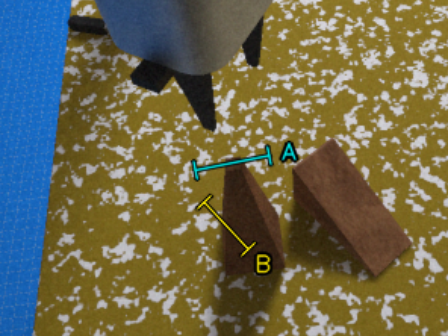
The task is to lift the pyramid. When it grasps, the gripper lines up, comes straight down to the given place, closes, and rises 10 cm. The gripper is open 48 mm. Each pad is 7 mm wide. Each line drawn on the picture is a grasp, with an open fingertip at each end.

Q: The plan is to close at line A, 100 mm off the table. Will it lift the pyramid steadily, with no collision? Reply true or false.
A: false
